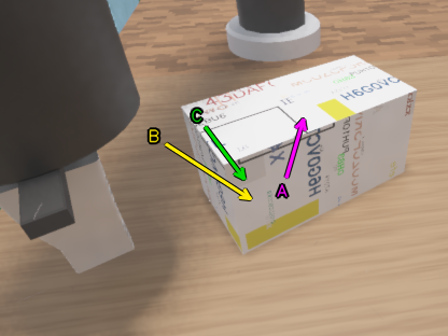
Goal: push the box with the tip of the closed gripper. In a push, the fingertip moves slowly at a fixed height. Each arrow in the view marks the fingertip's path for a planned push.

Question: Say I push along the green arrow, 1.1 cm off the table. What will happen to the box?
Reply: It slides, and turns counterclockwise by about 30° (seen from above).

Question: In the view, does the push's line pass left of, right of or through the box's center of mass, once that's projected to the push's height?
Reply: Left of it

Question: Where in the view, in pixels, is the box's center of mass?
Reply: [305, 142]

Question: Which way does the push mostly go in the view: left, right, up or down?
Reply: down
